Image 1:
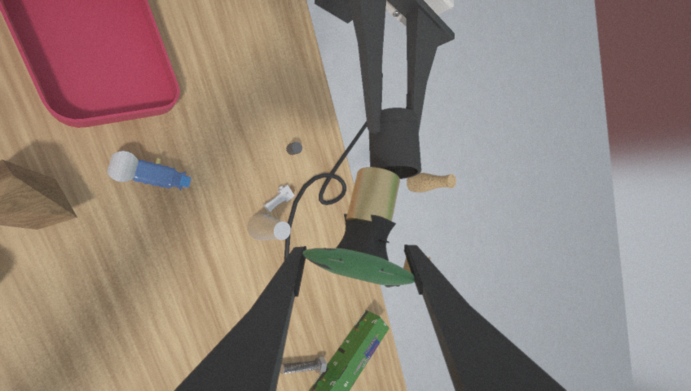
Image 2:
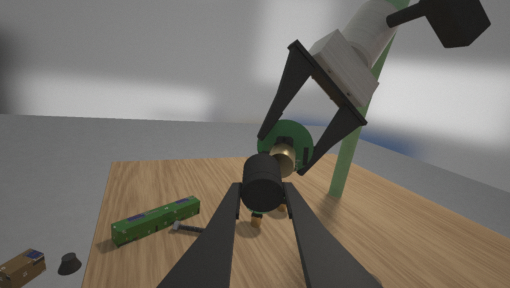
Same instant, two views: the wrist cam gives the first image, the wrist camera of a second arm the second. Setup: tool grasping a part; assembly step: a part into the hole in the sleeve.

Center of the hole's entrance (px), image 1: (395, 173)
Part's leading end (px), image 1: (378, 175)
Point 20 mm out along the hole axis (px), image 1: (397, 207)
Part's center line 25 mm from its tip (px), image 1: (369, 219)
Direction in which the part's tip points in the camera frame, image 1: [0.23, -0.94, 0.24]
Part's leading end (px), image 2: (280, 166)
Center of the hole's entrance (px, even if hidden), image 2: (261, 168)
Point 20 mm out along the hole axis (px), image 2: (261, 156)
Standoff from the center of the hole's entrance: 4 mm
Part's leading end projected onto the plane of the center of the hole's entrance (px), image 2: (280, 169)
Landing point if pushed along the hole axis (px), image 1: (378, 167)
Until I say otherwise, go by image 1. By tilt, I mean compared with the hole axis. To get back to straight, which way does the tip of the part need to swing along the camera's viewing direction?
Toward the camera
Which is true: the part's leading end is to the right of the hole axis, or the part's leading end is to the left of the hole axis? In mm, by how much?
9 mm left
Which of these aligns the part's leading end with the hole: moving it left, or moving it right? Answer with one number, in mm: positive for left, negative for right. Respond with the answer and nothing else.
-9
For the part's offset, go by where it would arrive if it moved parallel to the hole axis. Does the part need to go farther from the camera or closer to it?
Farther from the camera, by 12 mm.
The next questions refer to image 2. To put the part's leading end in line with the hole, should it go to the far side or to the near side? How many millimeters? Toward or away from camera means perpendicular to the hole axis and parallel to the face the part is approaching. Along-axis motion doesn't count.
2 mm to the near side
